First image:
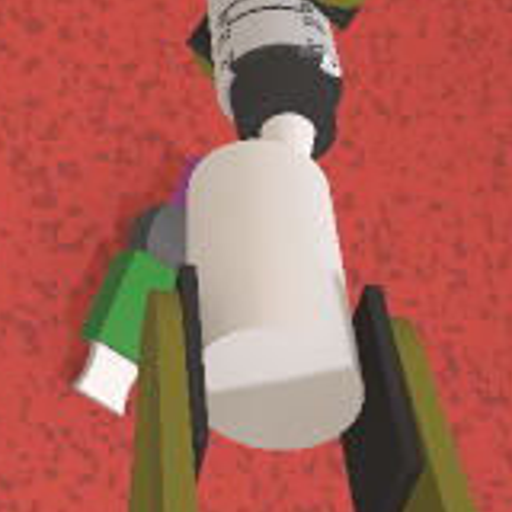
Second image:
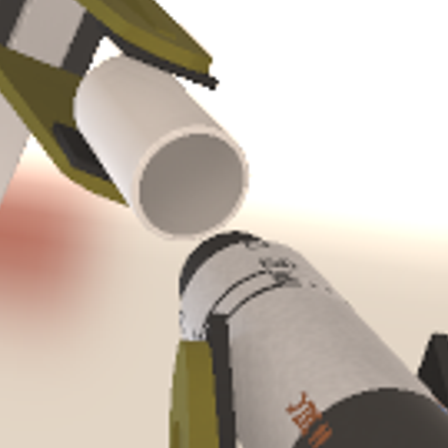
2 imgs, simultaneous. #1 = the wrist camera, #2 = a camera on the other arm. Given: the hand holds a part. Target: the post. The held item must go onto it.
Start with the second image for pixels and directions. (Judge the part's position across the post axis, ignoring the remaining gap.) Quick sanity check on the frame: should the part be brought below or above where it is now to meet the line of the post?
Below

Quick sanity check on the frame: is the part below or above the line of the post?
Above

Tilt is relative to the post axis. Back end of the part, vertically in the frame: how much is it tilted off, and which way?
7°, up
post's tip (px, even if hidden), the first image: [292, 161]
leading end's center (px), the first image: [257, 194]
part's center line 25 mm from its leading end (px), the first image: [271, 363]
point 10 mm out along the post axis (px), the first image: [303, 224]
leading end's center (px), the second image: [191, 185]
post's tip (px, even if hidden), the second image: [217, 264]
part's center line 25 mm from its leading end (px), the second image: [132, 111]
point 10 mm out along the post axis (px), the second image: [195, 233]
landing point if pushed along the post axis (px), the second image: [213, 211]
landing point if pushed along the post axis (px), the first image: [250, 137]

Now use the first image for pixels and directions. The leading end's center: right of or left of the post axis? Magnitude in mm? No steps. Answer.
left, 4.6 mm

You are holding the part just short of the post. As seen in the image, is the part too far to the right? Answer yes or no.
No
